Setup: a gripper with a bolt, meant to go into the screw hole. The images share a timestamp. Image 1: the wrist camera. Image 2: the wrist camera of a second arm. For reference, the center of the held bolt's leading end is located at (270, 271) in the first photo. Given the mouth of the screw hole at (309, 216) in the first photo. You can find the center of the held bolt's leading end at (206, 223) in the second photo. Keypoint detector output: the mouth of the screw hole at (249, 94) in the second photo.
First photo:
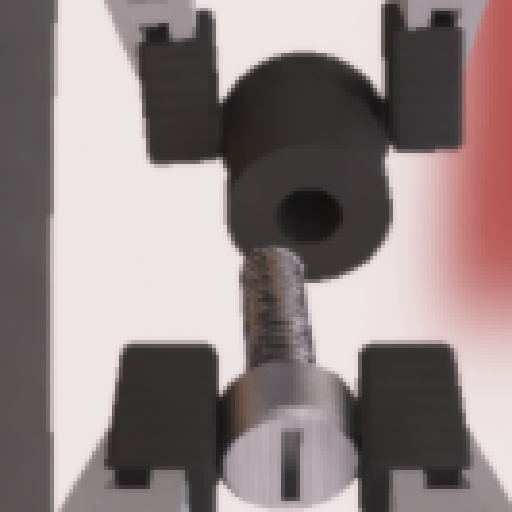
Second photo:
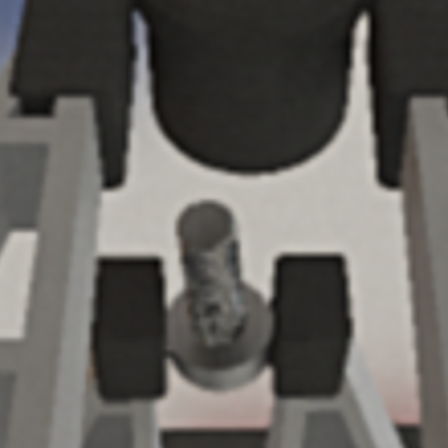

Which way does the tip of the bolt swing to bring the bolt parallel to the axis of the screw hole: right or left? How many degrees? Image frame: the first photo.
2.6° right
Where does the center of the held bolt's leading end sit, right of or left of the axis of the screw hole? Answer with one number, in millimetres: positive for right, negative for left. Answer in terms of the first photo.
-5
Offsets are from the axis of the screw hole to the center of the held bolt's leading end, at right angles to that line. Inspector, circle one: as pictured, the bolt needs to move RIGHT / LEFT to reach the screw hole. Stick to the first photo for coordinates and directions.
Right
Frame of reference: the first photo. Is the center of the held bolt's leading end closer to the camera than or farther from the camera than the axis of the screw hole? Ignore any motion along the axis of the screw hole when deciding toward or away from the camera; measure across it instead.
closer
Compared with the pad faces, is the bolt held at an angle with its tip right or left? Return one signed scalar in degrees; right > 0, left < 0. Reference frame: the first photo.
-4.2
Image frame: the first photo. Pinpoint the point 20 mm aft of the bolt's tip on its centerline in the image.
(282, 379)
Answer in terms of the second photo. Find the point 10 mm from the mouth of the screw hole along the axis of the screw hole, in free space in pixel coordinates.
(249, 146)
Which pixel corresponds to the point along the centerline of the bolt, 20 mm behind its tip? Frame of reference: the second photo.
(215, 302)
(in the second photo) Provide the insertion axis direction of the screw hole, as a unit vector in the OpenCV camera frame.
[0.01, -0.69, -0.72]
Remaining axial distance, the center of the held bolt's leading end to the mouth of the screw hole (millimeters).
19 mm
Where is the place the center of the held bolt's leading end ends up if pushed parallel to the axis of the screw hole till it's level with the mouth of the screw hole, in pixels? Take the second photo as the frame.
(202, 130)
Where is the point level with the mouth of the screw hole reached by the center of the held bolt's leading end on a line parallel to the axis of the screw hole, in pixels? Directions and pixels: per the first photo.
(268, 186)
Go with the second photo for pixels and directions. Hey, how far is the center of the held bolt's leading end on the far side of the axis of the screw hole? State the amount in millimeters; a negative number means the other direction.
-5
